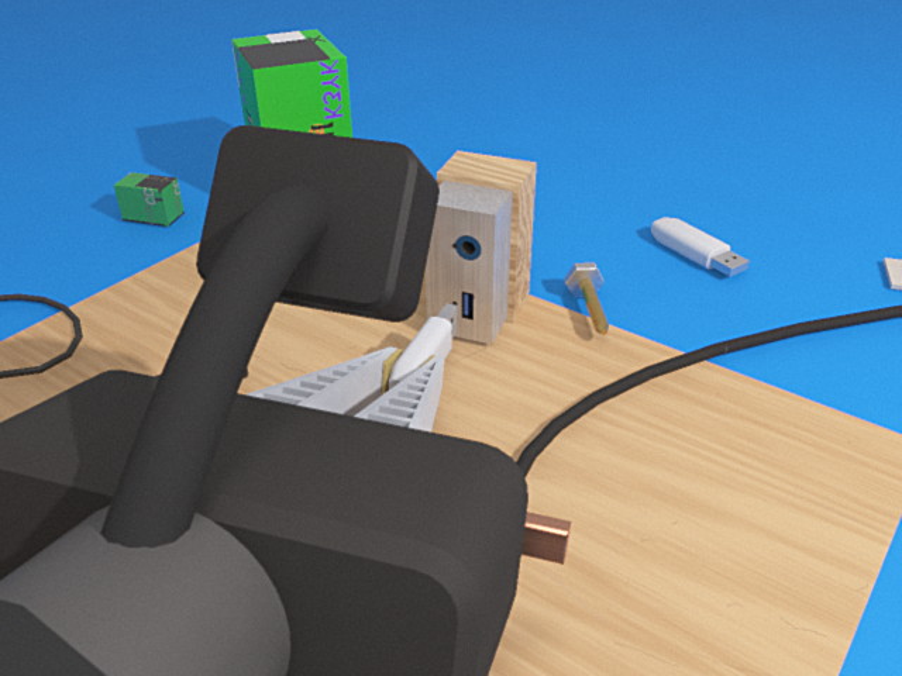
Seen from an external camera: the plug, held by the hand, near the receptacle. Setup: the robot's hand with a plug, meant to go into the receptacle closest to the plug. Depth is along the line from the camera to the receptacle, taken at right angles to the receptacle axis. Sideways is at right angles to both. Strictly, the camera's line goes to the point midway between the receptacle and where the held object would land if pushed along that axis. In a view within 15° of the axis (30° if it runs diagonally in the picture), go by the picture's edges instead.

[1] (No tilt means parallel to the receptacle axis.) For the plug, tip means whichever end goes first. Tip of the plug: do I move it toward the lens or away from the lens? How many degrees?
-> Toward the lens, 2°

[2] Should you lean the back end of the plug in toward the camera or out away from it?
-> away

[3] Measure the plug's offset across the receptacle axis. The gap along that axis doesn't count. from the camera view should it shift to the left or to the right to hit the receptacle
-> to the right
